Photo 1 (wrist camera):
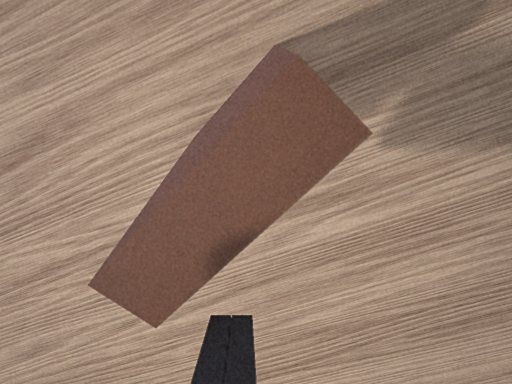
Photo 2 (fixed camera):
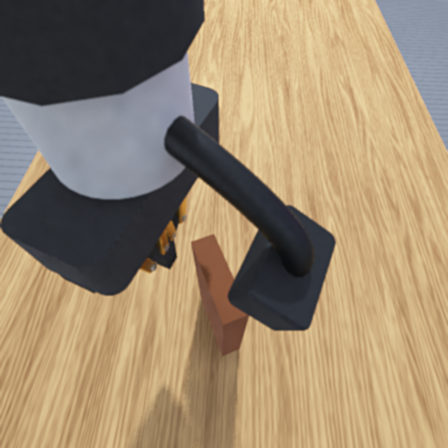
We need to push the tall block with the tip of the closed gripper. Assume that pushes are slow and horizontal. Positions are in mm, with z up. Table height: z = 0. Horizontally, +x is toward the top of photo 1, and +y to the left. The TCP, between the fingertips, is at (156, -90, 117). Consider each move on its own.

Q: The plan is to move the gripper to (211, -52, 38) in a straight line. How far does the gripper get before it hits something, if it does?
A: About 15 mm

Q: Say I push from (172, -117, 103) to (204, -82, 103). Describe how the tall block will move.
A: It starts to tip over.

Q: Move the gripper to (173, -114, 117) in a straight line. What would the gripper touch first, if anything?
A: Nothing

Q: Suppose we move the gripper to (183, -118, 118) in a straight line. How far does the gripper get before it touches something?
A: All the way

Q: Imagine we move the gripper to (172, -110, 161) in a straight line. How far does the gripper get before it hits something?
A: All the way
